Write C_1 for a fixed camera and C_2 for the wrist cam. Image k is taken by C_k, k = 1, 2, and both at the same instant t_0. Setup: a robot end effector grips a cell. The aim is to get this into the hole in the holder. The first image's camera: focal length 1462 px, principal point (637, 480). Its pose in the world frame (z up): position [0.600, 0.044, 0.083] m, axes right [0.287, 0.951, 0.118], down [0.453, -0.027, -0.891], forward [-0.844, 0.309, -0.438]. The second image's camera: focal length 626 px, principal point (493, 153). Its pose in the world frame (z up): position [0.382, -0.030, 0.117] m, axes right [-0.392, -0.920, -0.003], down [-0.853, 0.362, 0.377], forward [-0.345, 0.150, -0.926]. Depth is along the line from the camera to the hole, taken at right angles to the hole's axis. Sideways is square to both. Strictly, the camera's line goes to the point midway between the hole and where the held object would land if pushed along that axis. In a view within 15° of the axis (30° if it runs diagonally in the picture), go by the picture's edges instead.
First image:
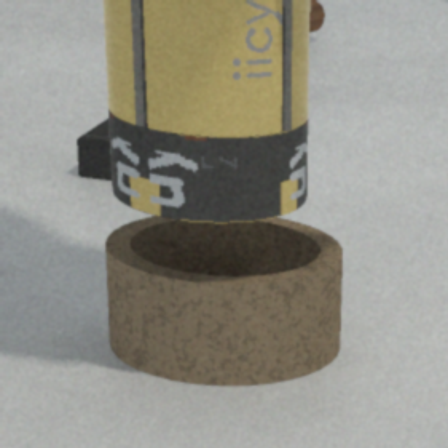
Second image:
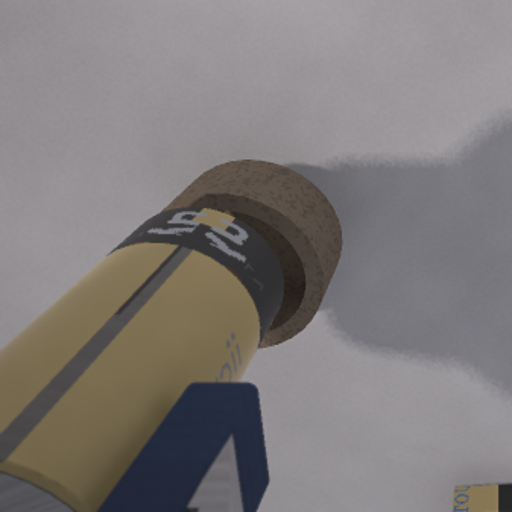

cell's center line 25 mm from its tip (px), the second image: (142, 356)
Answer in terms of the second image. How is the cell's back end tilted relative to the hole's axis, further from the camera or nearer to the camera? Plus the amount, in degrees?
nearer, 0.8 degrees
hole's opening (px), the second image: (232, 275)
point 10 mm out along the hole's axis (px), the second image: (213, 301)
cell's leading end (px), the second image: (205, 277)
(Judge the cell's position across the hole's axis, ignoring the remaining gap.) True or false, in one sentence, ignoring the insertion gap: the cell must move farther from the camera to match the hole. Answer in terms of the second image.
True, it must move farther from the camera.
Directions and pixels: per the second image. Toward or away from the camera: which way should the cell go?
Away from the camera
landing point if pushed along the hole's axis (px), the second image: (227, 248)
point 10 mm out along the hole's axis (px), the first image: (226, 192)
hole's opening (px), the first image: (226, 245)
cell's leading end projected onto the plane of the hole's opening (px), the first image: (212, 256)
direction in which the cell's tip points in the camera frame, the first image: [-0.12, 0.88, 0.45]
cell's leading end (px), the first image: (211, 194)
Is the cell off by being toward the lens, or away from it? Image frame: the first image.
Toward the lens, 6.6 mm.
